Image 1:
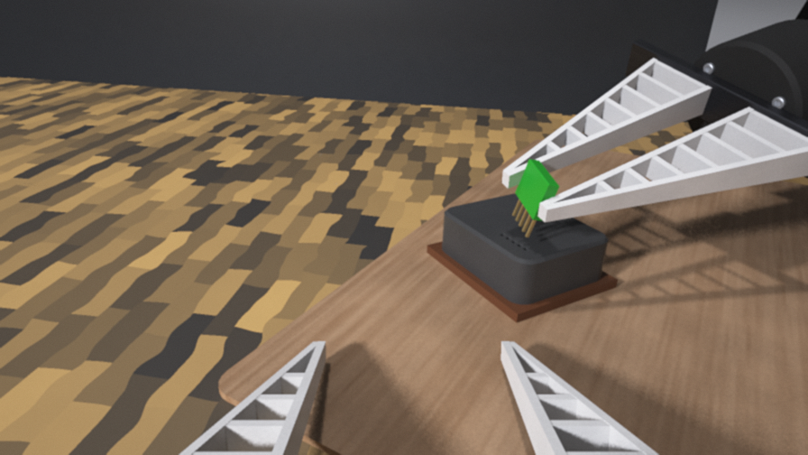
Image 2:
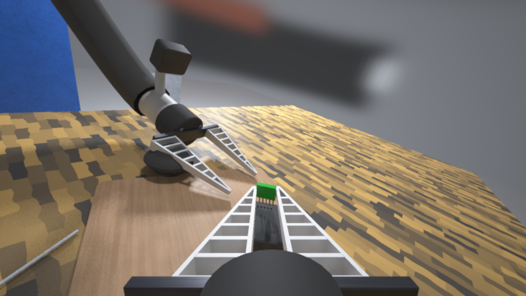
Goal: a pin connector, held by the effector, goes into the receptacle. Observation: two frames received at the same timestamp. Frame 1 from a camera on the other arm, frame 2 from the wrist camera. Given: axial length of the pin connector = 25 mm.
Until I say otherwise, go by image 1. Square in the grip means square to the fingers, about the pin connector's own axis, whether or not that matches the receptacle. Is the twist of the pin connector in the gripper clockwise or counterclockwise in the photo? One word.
clockwise
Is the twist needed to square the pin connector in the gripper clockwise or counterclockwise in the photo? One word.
counterclockwise
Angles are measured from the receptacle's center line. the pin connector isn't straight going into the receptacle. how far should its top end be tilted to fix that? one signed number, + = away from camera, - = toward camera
+6°
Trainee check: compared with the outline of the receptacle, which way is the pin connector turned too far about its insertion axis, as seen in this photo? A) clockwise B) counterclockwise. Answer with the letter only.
A
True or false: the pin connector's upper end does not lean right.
false
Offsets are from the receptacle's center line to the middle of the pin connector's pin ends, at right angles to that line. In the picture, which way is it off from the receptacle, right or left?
right
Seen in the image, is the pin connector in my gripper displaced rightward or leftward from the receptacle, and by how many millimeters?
Rightward, 1.6 mm
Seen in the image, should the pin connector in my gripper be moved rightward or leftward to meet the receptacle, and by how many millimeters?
Leftward, 1.6 mm
